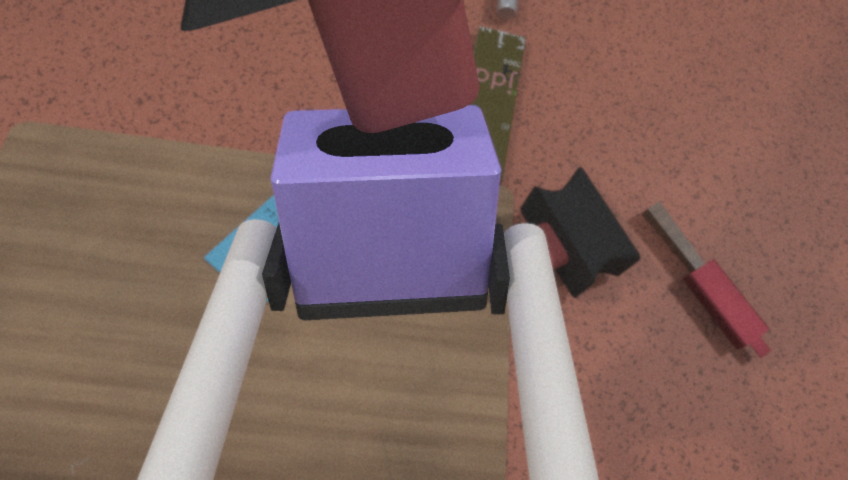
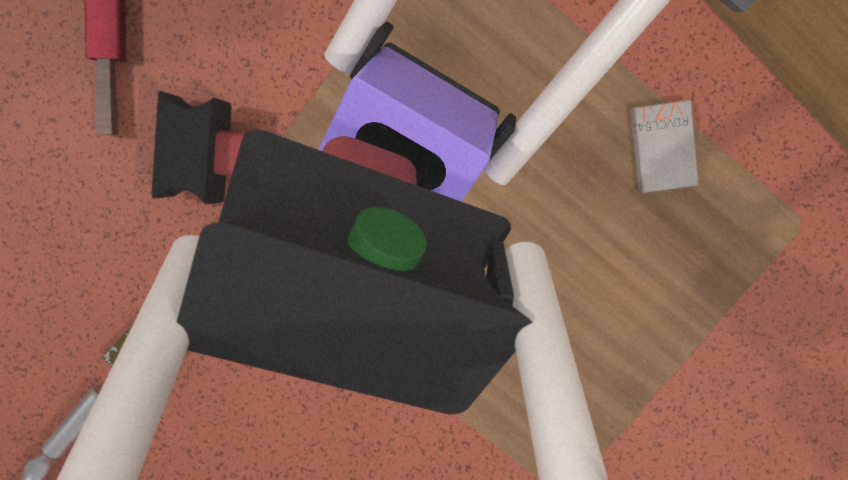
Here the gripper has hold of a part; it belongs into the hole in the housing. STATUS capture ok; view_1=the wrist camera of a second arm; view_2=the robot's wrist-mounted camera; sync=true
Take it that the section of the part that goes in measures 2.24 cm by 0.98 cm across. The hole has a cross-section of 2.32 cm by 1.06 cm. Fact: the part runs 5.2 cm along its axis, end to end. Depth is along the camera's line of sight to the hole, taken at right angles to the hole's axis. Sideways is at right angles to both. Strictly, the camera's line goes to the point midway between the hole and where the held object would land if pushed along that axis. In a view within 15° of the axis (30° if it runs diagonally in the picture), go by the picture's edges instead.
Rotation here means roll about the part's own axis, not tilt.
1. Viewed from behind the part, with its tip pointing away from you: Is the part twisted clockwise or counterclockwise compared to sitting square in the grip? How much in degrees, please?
Clockwise, 22°
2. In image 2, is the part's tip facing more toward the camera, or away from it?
Away
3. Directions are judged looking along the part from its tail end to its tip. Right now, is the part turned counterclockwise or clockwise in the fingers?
Clockwise
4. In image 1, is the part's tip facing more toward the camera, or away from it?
Away
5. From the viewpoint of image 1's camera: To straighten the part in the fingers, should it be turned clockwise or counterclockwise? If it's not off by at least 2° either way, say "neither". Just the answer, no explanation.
Counterclockwise
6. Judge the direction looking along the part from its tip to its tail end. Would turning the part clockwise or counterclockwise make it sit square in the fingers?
Clockwise
